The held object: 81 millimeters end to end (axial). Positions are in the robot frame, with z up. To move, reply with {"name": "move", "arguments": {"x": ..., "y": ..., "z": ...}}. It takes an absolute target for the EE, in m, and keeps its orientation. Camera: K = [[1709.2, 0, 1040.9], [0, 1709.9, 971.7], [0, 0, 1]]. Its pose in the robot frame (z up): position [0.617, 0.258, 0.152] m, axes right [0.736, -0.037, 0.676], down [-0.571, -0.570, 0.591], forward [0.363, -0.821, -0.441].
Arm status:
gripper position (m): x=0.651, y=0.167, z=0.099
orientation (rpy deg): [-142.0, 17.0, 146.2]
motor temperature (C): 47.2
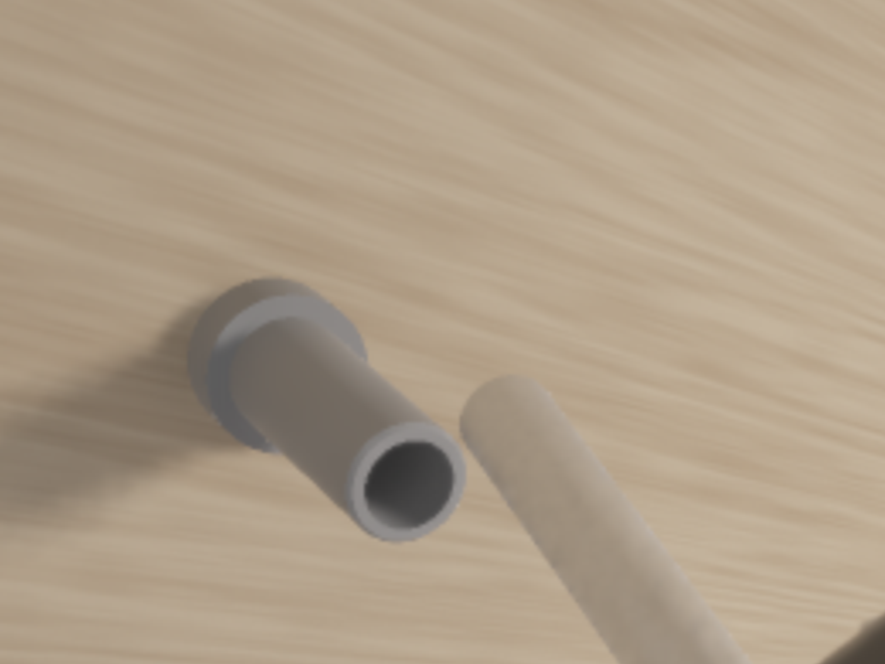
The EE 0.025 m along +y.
{"name": "move", "arguments": {"x": 0.651, "y": 0.192, "z": 0.099}}

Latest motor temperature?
47.2 C
